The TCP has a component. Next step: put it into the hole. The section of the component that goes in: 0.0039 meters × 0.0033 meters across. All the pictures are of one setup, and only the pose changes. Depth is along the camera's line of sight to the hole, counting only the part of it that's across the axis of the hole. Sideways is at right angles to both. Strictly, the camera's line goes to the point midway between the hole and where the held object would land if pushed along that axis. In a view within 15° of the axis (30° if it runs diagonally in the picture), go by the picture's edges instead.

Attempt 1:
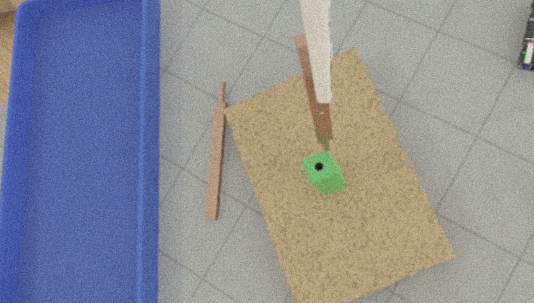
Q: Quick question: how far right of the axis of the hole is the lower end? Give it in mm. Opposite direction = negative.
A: 3.5
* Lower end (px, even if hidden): (326, 148)

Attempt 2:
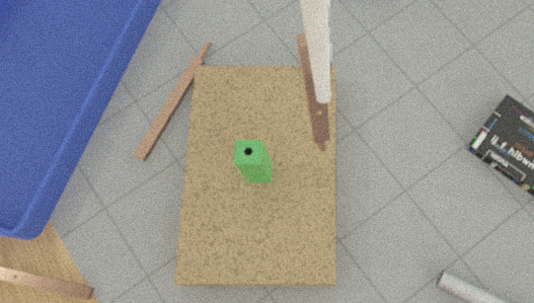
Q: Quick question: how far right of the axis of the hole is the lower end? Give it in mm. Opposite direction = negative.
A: 31.4
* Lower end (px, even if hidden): (322, 148)

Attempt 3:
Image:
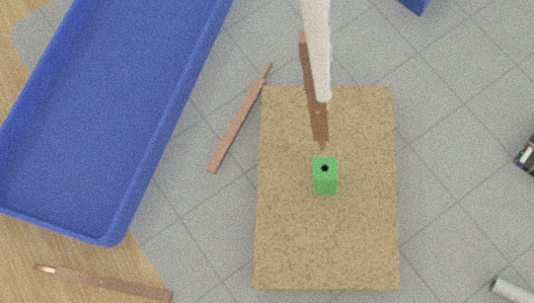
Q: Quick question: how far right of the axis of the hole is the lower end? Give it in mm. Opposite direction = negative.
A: 0.0
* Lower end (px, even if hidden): (322, 147)

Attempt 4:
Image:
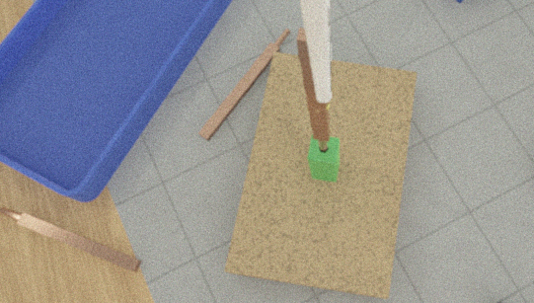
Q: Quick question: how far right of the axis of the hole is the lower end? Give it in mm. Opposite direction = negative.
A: -0.1
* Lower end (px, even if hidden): (323, 147)

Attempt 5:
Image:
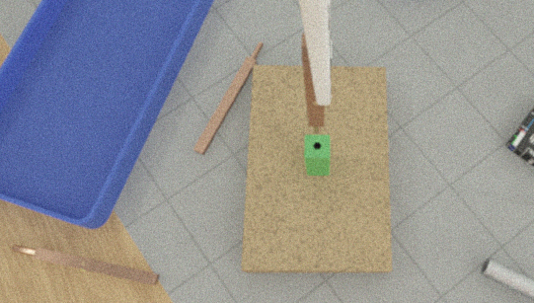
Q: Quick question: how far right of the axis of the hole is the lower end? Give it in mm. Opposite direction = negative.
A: 0.2
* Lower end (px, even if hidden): (316, 130)

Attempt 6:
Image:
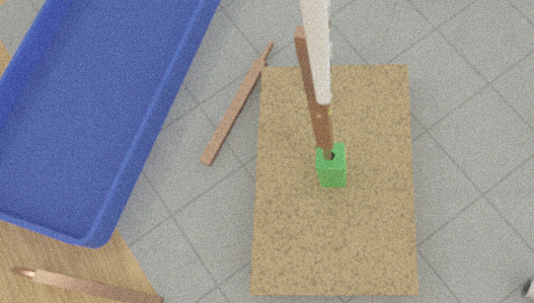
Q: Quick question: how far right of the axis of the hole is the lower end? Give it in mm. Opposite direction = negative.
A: -1.1
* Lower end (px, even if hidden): (327, 157)
